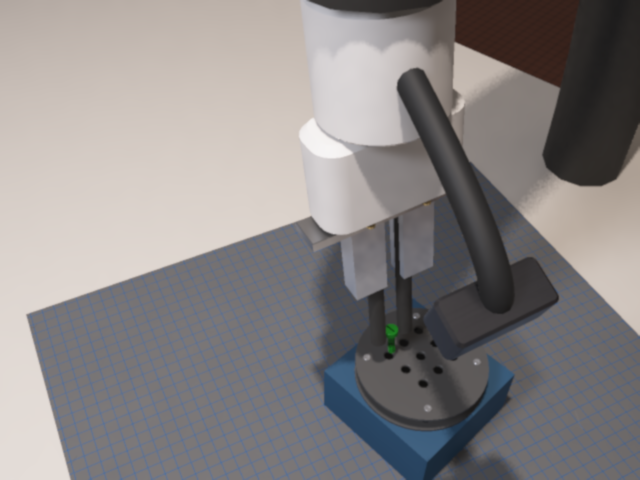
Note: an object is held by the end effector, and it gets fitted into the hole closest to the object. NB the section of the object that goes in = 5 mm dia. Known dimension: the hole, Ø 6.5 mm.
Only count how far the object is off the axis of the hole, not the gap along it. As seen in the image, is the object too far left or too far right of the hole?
Too far right

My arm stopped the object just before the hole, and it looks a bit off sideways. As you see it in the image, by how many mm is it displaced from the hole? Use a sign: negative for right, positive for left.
-1 mm

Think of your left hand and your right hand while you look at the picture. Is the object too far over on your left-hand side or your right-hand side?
It's too far over on the right-hand side.

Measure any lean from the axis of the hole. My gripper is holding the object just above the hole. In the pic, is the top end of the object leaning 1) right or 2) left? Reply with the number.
2
